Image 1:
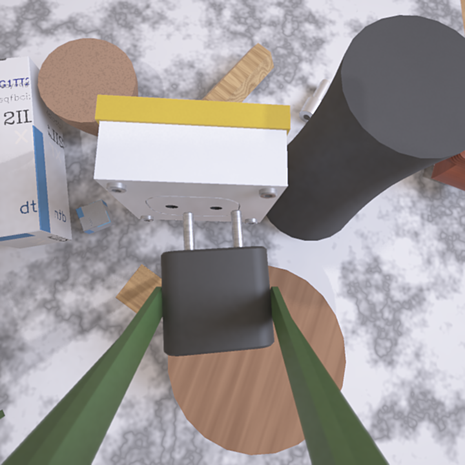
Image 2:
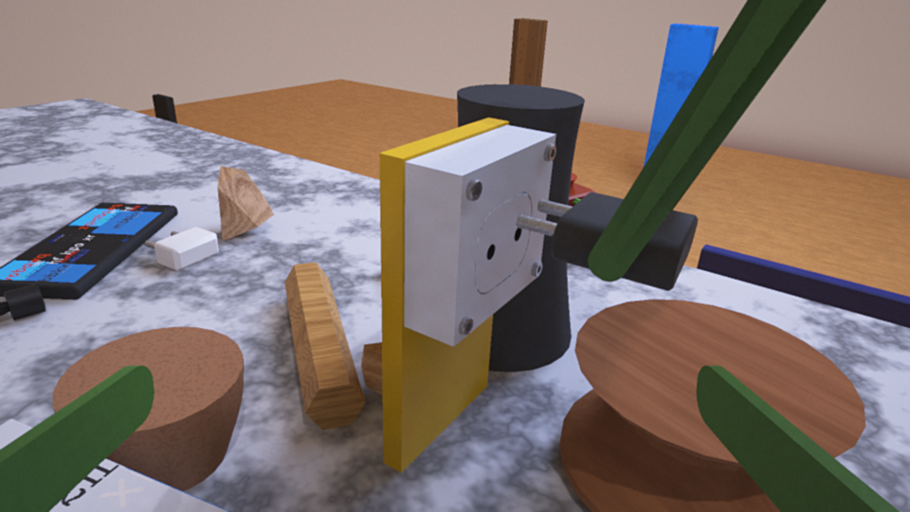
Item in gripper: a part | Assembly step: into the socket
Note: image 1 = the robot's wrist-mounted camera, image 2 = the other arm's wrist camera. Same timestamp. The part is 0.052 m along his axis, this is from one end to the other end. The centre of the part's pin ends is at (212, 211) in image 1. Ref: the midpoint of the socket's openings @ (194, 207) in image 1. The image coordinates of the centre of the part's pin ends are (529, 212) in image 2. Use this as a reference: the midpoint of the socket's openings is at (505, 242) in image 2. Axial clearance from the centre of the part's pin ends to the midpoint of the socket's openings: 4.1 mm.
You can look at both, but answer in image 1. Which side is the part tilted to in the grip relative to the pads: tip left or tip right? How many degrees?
Left, 4°
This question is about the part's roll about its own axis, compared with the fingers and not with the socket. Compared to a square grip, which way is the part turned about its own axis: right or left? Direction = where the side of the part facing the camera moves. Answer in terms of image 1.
Right
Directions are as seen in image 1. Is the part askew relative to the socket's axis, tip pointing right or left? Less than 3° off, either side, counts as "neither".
Left
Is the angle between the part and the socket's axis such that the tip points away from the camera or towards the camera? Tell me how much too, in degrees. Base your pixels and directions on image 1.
Towards, 1°
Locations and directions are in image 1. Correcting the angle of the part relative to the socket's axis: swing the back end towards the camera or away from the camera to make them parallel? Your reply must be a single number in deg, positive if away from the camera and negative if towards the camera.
-1
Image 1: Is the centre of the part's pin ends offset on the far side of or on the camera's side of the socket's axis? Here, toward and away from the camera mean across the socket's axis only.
Camera's side
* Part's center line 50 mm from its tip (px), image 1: (219, 343)
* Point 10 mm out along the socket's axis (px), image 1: (193, 230)
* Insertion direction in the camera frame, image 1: [0.02, -0.98, 0.18]
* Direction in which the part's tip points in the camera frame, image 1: [-0.07, -0.99, 0.15]
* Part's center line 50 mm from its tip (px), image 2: (680, 250)
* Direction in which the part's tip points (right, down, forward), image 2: [-0.88, -0.26, 0.40]
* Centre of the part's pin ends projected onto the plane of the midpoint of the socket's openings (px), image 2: (518, 209)
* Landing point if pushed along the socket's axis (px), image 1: (212, 201)
